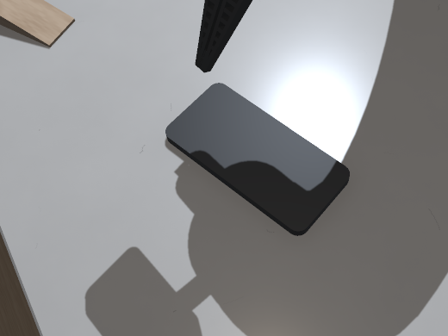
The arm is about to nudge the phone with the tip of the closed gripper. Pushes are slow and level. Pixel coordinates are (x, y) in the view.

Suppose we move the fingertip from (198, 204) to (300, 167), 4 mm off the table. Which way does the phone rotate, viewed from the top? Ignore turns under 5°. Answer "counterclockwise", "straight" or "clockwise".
counterclockwise
